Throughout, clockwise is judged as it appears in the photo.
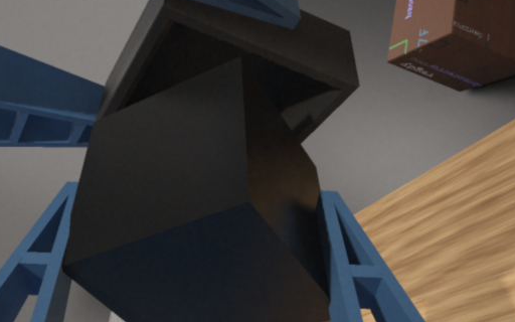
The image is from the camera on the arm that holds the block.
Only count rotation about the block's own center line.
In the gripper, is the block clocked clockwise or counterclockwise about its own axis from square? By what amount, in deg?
counterclockwise, 31.7°
